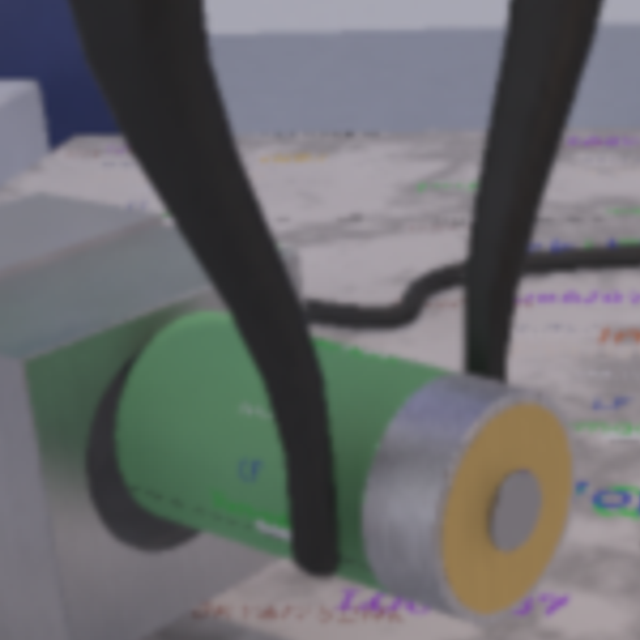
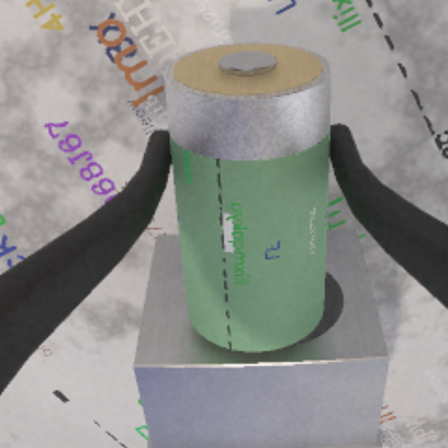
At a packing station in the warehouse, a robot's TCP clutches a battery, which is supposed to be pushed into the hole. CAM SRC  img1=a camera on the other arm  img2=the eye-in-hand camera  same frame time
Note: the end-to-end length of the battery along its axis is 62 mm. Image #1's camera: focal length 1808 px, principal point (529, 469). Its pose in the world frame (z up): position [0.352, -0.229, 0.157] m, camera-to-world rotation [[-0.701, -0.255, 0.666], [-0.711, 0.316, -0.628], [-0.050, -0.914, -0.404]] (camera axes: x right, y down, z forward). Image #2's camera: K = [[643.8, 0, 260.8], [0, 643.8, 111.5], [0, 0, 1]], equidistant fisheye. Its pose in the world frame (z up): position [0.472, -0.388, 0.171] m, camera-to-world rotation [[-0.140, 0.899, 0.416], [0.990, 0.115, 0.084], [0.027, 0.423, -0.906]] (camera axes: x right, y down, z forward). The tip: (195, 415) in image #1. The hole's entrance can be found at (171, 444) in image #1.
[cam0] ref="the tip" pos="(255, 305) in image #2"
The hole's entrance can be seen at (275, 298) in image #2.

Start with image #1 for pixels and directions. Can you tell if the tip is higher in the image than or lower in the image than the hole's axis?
higher
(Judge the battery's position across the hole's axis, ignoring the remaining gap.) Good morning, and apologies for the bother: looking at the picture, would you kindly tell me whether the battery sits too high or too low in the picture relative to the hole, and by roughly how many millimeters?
Too high, by 5.3 mm
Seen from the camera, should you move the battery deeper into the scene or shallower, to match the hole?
Shallower
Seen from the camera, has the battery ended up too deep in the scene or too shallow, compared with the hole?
Too deep
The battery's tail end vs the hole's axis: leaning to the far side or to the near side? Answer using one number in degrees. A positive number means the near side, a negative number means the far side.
-1
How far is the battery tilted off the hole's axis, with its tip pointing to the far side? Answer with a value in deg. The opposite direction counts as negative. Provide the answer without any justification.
-1
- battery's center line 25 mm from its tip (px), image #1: (315, 451)
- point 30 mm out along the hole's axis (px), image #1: (315, 484)
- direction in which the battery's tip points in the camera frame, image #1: [-0.81, -0.23, 0.55]
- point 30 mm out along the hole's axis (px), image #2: (273, 197)
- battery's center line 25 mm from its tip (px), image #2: (252, 220)
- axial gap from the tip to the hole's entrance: 0.0009 m
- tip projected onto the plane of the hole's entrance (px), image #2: (255, 308)
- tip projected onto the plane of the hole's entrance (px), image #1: (191, 414)
